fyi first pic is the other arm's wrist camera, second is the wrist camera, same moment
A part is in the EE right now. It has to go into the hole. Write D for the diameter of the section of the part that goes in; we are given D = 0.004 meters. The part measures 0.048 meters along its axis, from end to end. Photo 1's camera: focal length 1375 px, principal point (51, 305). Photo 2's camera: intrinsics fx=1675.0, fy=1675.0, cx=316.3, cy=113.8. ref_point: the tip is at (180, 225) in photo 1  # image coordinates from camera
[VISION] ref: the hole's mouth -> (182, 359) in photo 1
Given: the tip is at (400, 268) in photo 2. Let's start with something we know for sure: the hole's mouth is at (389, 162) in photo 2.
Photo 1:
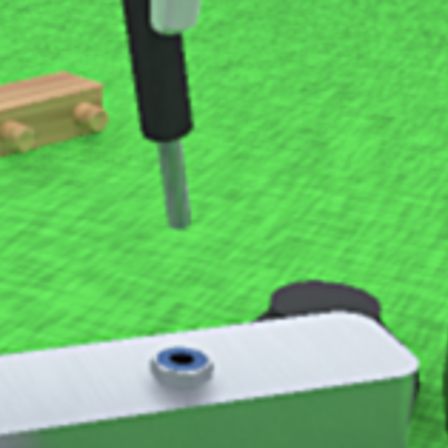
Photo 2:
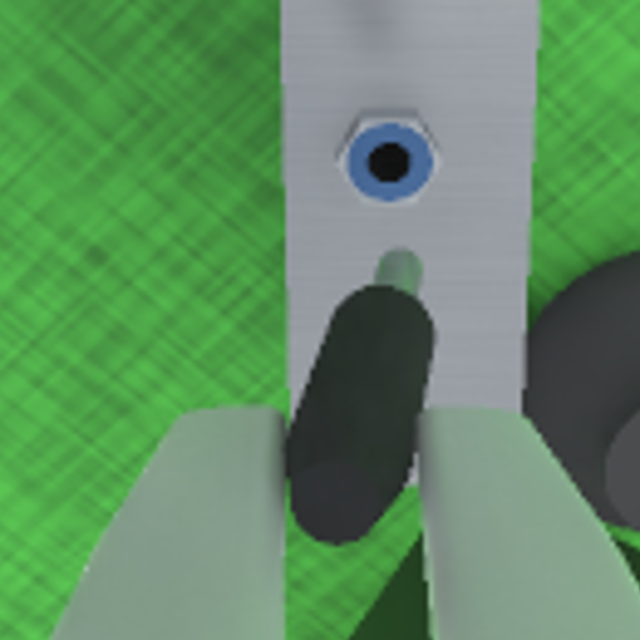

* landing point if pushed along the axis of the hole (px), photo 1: (173, 360)
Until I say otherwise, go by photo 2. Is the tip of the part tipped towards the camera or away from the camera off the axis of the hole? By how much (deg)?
13° away
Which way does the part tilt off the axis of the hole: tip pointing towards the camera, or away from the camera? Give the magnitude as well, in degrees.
13° away
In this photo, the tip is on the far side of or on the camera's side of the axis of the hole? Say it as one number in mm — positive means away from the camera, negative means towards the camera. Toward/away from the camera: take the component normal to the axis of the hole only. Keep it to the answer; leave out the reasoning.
-1.6
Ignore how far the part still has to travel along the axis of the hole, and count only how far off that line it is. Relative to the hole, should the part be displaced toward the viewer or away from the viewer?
Away from the viewer
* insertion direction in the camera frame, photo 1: [-0.01, 0.90, 0.43]
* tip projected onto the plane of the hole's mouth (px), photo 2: (389, 148)
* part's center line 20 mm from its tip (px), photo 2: (379, 344)
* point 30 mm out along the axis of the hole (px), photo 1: (191, 193)
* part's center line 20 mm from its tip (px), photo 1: (165, 117)
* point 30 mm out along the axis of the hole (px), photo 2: (403, 316)
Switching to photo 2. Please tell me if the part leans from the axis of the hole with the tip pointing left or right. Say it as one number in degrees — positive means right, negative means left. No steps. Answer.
6
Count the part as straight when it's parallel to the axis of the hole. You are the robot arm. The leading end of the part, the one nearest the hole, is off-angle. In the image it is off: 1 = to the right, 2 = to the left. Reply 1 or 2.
1
